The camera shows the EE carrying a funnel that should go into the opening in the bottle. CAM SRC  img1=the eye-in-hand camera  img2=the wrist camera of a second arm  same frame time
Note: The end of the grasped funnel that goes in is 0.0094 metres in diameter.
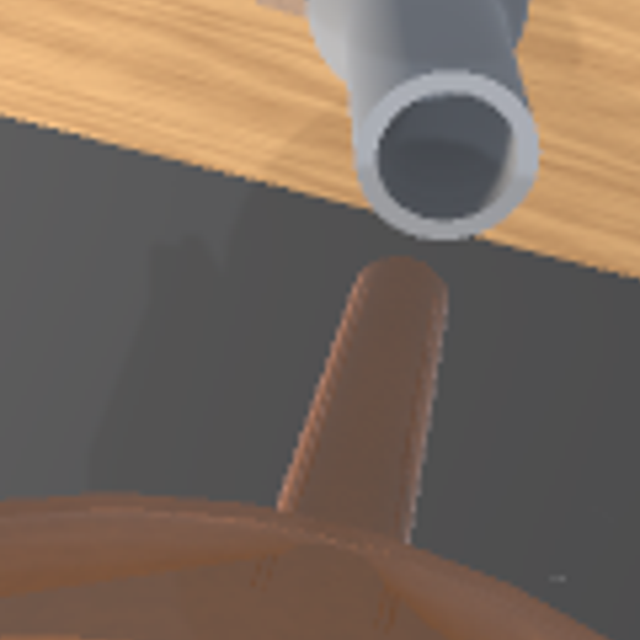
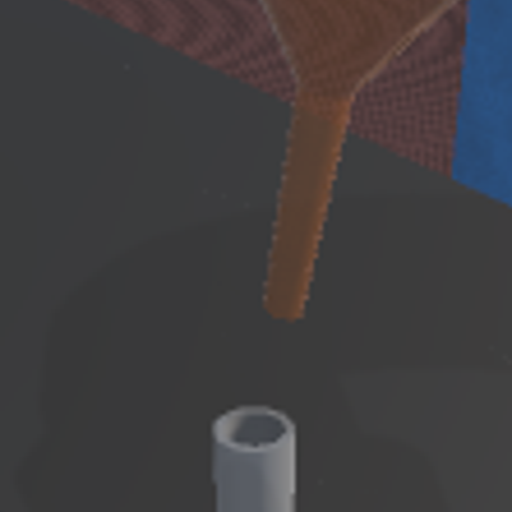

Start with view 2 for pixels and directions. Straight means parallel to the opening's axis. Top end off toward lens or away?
toward

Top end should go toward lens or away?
away

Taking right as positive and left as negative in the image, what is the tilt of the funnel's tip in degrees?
-10°

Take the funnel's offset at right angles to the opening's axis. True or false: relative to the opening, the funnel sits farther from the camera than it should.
False

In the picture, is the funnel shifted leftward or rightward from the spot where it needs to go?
It's shifted rightward.

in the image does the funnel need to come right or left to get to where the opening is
left
